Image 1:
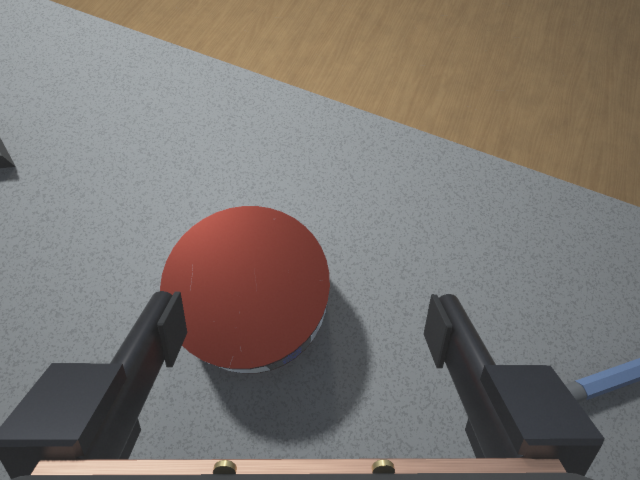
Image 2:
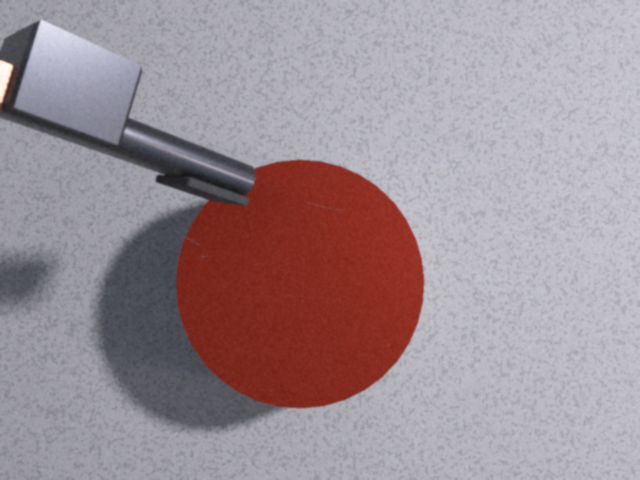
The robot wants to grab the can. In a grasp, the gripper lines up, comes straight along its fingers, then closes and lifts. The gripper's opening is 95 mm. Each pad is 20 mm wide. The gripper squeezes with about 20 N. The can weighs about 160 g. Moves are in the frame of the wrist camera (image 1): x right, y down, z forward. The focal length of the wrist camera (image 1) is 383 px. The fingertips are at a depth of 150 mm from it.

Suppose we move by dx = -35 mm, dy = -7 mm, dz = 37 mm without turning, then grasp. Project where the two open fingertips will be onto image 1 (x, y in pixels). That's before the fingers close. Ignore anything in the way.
[139, 283] and [335, 285]

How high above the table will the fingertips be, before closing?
41 mm

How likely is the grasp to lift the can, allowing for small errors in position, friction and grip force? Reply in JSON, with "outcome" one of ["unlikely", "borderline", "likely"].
{"outcome": "borderline"}
